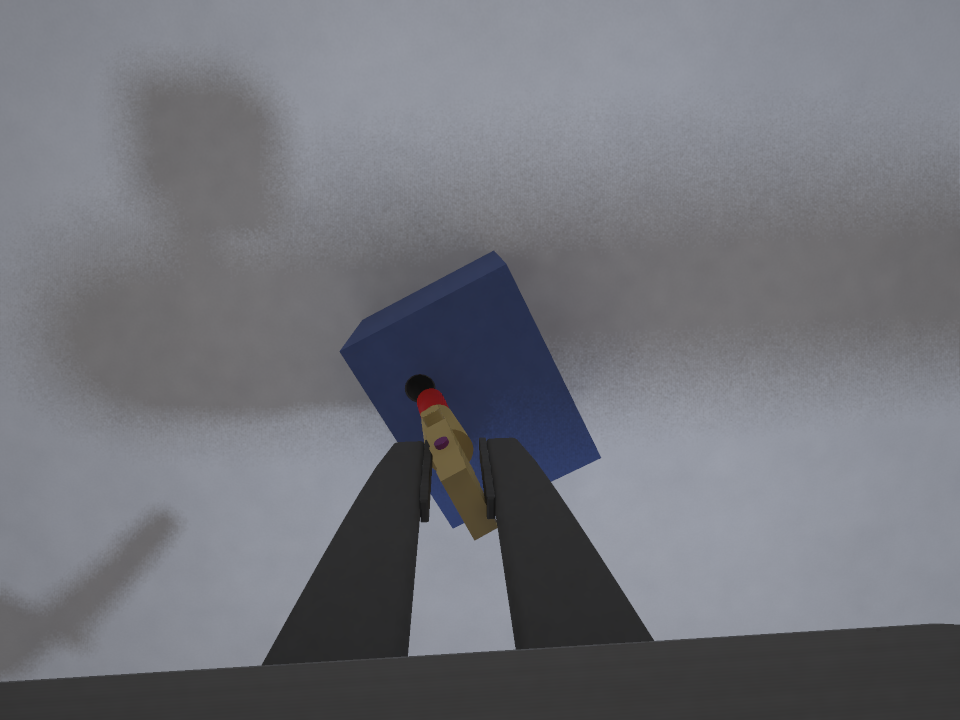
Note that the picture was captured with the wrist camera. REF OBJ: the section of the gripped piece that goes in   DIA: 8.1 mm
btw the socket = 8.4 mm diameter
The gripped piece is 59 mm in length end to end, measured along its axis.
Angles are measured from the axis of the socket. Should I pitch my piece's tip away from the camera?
No.

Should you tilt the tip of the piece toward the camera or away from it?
toward

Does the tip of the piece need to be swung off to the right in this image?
Yes.

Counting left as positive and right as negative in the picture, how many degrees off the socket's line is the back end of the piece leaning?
-8.6°

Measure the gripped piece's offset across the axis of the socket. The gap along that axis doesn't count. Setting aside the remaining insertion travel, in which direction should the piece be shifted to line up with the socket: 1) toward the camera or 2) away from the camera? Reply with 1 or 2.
1

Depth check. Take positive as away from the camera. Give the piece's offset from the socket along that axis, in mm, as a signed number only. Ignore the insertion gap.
+2.3

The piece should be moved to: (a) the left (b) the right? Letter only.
a

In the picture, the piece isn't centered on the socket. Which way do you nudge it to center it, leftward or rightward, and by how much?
Leftward, 3.5 mm

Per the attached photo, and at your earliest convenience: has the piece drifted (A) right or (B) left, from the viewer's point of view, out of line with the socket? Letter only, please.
A
